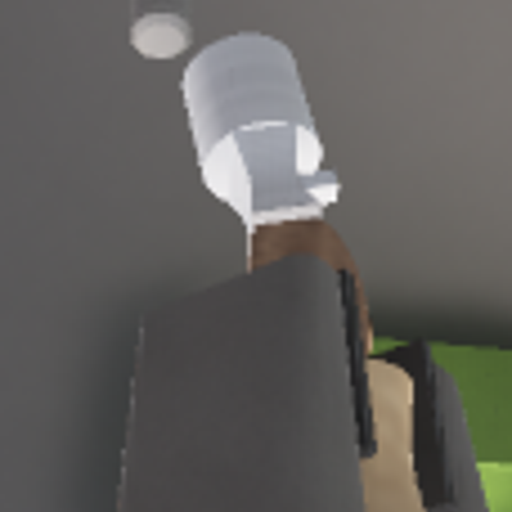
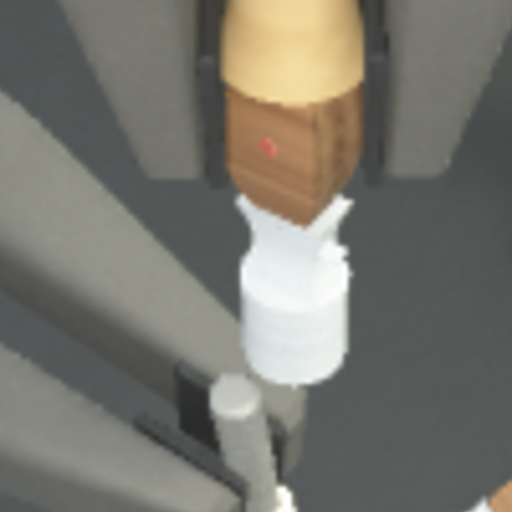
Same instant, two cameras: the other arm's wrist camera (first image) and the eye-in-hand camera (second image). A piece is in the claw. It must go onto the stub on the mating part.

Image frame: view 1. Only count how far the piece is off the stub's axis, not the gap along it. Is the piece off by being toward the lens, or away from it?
Away from the lens, 3 mm.

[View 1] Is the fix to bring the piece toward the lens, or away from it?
Toward the lens, 3 mm.

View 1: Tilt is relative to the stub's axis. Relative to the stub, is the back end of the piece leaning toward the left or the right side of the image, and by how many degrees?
Toward the right side, 9 degrees

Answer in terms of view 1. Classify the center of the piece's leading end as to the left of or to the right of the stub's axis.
Right

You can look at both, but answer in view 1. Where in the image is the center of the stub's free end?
(161, 41)

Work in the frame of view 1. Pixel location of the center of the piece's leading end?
(238, 75)

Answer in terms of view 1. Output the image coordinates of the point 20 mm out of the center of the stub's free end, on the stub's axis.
(161, 202)

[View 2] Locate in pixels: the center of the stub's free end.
(234, 392)

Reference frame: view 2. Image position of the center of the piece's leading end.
(294, 349)

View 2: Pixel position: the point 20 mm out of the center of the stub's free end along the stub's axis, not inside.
(210, 282)

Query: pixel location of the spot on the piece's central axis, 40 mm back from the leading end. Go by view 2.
(292, 40)

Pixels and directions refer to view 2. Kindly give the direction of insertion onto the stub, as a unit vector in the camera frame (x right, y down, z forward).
[0.06, 0.41, 0.91]

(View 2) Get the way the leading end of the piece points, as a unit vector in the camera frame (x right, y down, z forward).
[-0.02, 0.53, 0.85]

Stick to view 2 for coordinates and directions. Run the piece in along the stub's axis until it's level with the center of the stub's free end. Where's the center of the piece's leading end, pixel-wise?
(295, 356)

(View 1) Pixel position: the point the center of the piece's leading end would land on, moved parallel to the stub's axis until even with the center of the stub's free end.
(237, 65)

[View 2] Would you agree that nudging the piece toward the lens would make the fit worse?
No

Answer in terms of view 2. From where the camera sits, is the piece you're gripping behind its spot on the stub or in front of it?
Behind

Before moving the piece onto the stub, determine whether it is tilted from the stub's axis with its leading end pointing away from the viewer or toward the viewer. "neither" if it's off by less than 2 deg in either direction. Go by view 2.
Toward

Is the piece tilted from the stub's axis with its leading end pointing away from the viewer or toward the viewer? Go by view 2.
Toward
